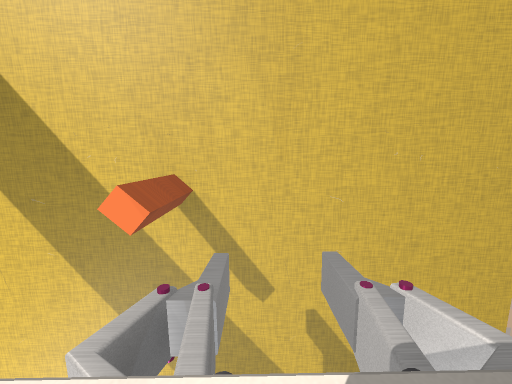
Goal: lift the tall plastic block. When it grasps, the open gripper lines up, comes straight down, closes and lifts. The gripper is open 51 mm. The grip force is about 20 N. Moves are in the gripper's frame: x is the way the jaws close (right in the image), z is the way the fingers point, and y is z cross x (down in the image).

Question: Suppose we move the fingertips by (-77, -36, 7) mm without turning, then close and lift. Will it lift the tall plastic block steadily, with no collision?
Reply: Yes

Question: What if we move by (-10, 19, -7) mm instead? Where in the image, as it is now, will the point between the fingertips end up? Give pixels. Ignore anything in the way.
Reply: (258, 311)

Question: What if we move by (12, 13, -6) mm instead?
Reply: (299, 301)
